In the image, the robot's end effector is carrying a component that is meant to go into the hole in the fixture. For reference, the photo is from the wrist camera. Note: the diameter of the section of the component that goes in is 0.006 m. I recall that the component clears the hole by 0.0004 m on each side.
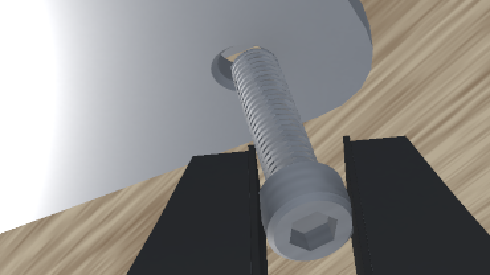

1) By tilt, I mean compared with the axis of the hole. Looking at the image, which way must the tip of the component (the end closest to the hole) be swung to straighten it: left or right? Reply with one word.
right

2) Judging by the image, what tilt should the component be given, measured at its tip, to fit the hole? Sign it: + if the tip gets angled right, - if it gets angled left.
10°

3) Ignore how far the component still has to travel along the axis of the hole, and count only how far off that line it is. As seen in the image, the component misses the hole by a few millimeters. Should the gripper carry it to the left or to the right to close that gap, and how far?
To the left, 1.1 mm

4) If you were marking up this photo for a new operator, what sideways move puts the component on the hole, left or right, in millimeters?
Left, 1.1 mm

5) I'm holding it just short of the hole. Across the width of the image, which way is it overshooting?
To the right.

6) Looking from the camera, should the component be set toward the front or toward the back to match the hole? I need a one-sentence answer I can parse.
It should be set toward the back.

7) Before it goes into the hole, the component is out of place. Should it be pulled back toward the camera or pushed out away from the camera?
Pushed out

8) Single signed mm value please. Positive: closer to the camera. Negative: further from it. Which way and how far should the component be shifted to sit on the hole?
-2.2

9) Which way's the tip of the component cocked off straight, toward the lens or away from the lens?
Away
